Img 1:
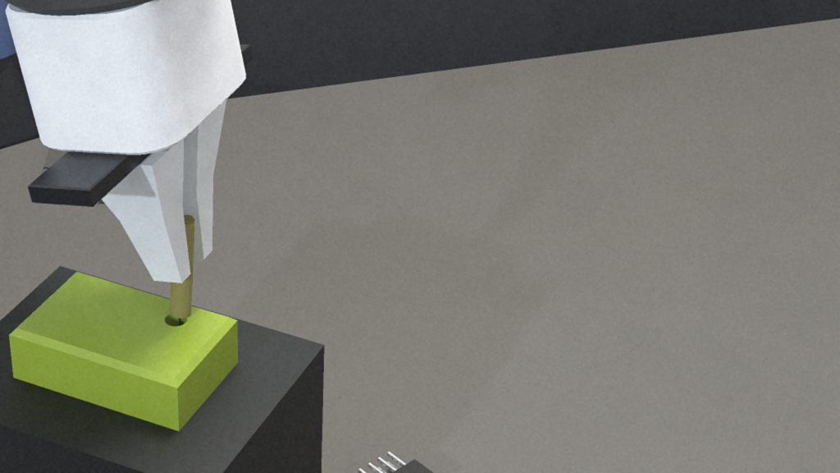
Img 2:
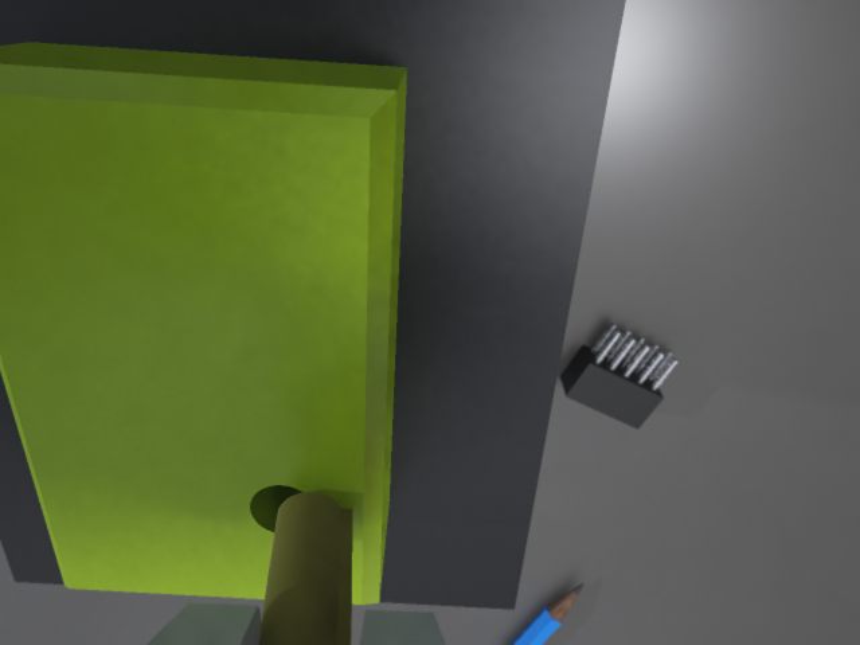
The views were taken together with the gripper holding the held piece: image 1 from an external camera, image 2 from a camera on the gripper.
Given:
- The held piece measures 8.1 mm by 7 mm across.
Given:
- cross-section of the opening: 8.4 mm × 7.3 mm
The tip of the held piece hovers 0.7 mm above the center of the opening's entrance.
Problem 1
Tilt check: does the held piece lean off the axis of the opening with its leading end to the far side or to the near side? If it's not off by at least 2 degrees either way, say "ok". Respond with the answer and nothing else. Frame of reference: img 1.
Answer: Near side

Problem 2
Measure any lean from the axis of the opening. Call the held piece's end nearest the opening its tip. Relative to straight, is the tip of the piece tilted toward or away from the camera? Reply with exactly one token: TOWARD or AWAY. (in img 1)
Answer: TOWARD

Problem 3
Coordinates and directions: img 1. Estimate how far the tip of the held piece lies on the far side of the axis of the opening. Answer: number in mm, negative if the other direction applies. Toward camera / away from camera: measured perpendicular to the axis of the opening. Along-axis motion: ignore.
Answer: 2.7

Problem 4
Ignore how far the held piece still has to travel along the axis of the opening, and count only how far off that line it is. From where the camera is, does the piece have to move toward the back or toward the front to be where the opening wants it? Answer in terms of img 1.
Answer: front

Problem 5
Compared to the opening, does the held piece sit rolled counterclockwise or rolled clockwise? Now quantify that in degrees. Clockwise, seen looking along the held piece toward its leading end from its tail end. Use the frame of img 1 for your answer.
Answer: 1 degree counterclockwise

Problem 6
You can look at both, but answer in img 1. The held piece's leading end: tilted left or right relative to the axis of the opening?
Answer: Left

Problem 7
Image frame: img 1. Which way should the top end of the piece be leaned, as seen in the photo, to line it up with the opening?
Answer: Left
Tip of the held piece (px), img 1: (180, 312)
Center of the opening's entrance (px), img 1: (175, 319)
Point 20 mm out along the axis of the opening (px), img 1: (174, 268)
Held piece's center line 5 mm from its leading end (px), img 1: (180, 299)
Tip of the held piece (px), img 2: (309, 516)
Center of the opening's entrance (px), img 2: (282, 510)
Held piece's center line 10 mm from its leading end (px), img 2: (303, 593)
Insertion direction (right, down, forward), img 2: [0.02, -0.47, 0.88]
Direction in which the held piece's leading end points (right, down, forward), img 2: [-0.10, -0.47, 0.87]
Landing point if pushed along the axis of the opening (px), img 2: (311, 511)
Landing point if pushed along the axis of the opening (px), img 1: (180, 314)

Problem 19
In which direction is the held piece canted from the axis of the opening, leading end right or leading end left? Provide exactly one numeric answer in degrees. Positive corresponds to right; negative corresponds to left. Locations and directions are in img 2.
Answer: -6

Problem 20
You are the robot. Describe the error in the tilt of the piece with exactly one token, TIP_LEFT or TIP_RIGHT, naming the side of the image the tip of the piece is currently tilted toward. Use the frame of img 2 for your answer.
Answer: TIP_LEFT
